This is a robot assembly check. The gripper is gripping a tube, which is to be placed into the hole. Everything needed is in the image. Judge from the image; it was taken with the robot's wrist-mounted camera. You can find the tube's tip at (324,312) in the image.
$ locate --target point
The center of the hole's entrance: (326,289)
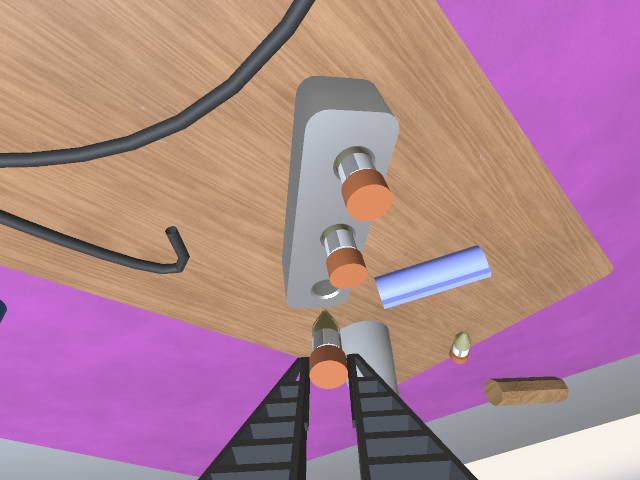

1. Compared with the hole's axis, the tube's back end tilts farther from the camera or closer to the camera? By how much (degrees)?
20° closer

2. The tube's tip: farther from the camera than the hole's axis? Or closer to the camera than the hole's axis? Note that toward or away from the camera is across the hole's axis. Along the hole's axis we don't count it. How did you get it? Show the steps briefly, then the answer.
Leading end at (324,312), hole at (326,289)
Gap along the axis ≈ 11.2 mm
Pushed straight in, it lands at (321,294)
Its miss has a component of 3.9 px farther from the camera
Scale that way ≈ 1.16 px/mm
Offset = 3.9 / 1.16 = 3.4 mm
Answer: Farther

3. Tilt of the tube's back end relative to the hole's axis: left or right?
Left

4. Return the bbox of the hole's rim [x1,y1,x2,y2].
[312, 280, 339, 297]

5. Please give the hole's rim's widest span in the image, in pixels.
27

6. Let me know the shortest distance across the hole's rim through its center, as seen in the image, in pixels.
16

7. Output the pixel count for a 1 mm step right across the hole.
2.0

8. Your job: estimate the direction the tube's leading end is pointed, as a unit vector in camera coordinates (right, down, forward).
[-0.03, -0.44, 0.90]

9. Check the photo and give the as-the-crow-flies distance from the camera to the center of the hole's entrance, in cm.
18.8 cm

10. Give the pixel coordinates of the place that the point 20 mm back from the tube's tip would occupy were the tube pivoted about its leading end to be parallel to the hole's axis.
(332,349)
